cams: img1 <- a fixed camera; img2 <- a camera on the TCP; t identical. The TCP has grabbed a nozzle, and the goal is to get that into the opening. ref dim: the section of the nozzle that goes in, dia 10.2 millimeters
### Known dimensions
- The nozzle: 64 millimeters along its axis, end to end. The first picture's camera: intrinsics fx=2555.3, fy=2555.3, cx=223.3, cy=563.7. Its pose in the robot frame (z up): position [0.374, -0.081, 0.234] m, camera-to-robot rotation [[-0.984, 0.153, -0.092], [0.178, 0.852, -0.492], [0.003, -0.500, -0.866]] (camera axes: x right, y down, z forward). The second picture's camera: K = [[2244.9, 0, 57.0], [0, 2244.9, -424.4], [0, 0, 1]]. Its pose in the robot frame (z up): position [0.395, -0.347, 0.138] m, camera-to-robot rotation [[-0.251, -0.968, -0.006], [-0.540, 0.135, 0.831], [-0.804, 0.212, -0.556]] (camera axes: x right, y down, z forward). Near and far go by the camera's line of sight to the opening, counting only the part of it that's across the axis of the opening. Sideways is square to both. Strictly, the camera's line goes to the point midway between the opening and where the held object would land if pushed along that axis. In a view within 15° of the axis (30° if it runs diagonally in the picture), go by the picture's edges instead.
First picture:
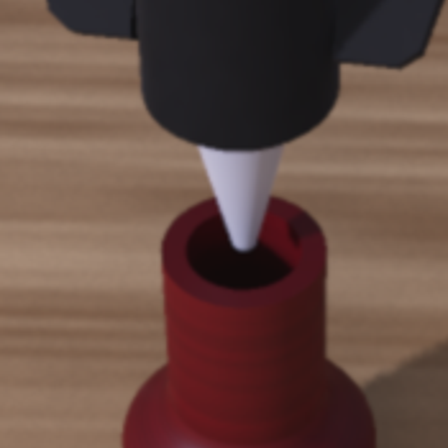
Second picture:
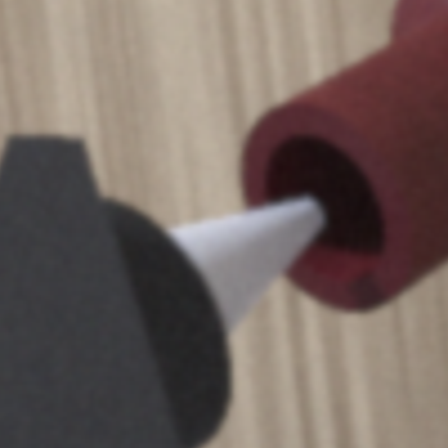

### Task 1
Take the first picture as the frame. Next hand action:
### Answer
It's lined up and straight, so slide it straight in.
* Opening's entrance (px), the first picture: (243, 249)
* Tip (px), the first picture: (244, 242)
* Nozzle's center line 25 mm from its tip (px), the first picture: (239, 24)
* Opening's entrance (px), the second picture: (323, 208)
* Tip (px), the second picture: (311, 214)
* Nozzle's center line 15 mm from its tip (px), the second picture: (167, 302)
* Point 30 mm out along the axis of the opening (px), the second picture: (16, 395)
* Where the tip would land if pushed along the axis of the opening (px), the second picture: (320, 208)
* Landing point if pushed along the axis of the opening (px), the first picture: (244, 250)
